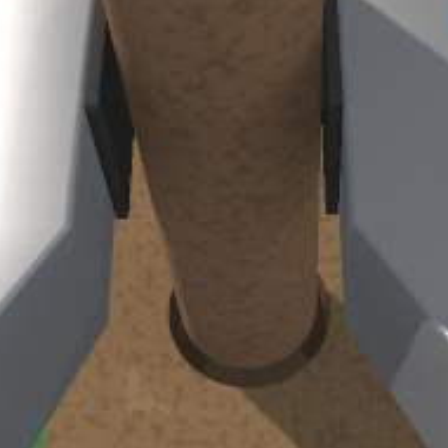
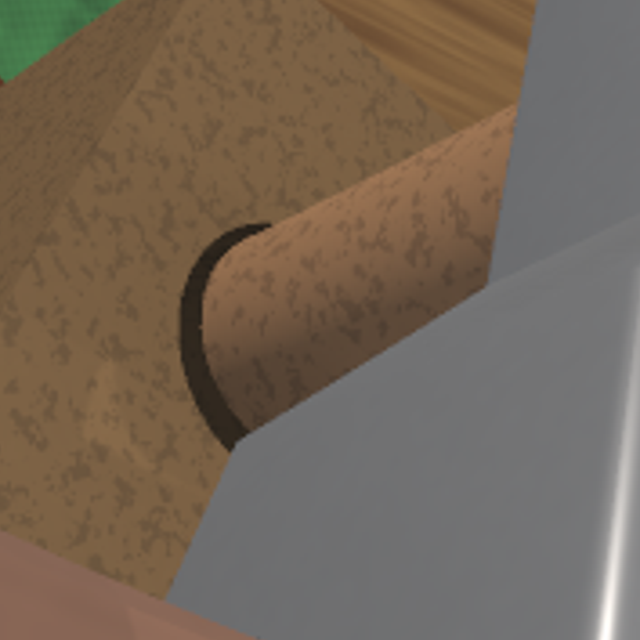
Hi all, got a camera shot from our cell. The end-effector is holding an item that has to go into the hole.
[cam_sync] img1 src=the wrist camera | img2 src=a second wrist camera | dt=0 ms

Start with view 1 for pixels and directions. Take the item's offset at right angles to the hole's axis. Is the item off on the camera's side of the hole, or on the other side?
the other side
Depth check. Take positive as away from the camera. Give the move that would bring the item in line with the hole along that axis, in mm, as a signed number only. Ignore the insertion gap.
-1
